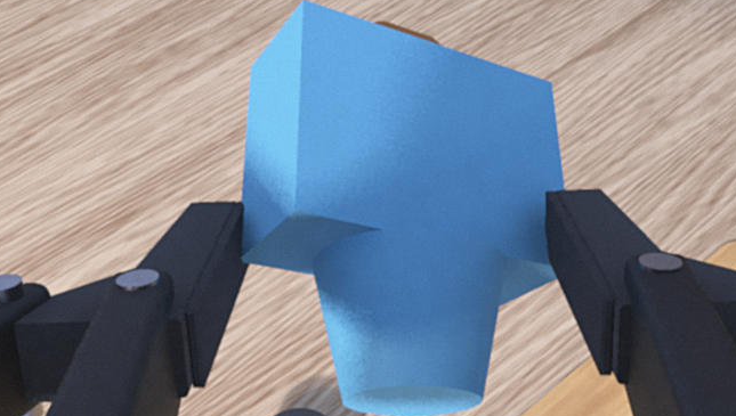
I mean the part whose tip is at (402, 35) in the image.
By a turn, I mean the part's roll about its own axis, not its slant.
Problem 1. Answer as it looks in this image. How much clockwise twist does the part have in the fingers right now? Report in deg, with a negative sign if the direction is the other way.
31

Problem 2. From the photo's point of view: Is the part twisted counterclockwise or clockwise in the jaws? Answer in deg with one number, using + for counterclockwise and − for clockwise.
-31

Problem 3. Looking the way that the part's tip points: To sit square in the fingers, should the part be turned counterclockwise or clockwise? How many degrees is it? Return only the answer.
Counterclockwise, 31°
